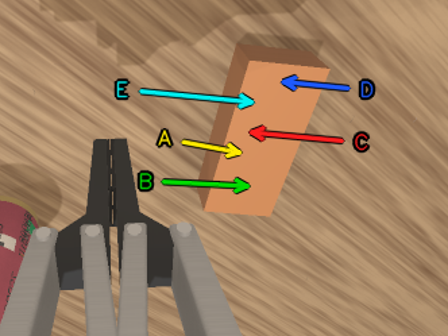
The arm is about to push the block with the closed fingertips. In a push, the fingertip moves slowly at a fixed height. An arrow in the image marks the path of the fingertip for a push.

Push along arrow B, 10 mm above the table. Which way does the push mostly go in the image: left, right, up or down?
right

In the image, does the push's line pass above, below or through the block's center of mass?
Below it

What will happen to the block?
It slides, and turns counterclockwise by about 30° (seen from above).
